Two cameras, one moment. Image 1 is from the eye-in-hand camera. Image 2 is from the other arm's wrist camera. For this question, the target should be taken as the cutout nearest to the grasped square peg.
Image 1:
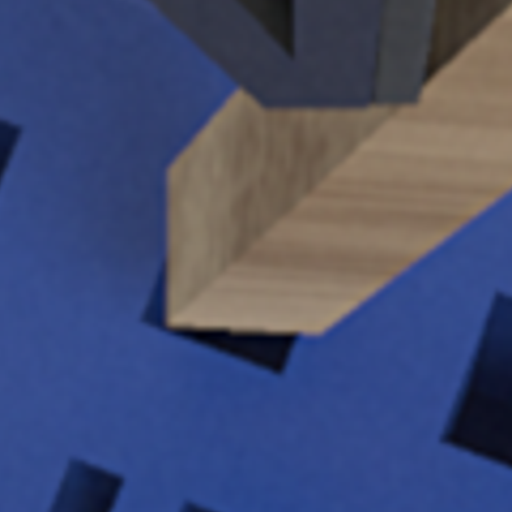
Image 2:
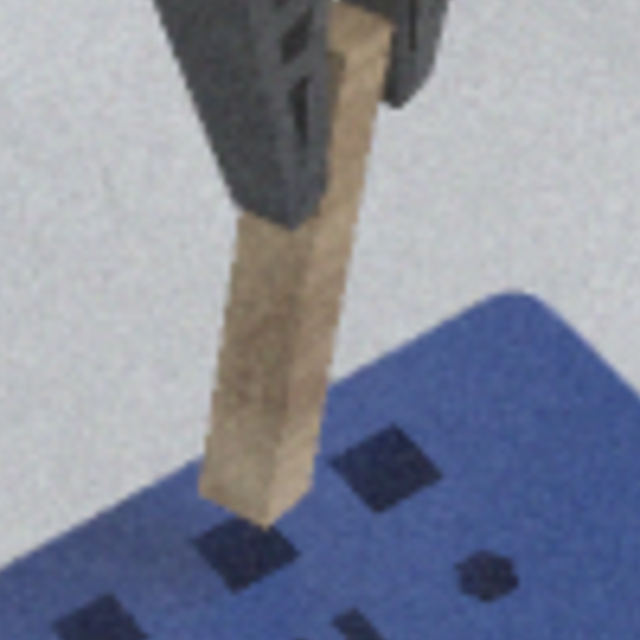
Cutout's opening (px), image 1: (238, 278)
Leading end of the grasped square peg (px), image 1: (243, 252)
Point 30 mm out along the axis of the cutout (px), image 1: (227, 148)
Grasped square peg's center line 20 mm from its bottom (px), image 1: (340, 162)
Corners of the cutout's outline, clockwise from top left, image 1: (195, 182), (337, 236), (282, 376), (139, 321)
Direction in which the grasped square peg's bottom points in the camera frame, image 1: [-0.31, 0.20, 0.93]
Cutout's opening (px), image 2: (245, 548)
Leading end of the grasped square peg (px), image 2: (253, 492)
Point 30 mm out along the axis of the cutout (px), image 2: (238, 393)
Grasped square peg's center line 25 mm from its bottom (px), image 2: (281, 322)
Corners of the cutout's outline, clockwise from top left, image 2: (188, 541), (255, 503), (302, 556), (234, 595)
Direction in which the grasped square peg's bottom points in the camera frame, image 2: [-0.12, 0.73, 0.68]
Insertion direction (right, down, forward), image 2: [0.04, 0.54, 0.84]
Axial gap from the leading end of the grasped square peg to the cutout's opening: 11.5 mm
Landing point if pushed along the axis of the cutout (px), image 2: (255, 549)
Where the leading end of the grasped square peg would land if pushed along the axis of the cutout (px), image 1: (247, 295)
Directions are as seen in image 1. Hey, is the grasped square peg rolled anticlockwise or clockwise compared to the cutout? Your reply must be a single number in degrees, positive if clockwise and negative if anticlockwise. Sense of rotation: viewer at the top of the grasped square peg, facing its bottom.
-21.7
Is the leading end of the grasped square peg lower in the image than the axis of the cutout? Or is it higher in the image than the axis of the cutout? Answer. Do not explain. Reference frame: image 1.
Lower
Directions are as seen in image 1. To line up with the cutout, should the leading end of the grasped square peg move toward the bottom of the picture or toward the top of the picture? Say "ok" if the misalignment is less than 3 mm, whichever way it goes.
ok
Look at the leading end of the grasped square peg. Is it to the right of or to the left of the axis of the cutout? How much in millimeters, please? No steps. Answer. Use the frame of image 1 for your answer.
0.6 mm right
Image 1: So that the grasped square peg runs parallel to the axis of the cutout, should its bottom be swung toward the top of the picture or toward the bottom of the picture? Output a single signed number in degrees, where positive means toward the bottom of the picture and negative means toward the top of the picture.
-0.6
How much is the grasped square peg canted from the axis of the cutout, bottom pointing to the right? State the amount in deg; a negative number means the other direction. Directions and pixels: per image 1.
-16.9
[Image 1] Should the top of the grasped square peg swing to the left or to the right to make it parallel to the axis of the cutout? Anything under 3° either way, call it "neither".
Left
